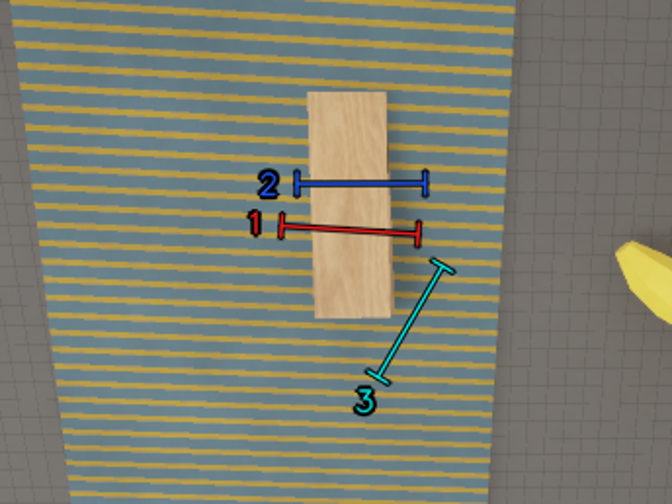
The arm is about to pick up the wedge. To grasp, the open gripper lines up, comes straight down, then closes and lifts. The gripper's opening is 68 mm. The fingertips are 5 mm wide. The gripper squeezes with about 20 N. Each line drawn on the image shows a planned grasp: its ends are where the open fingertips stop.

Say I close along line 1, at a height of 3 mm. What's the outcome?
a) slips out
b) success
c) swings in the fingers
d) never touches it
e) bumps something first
b
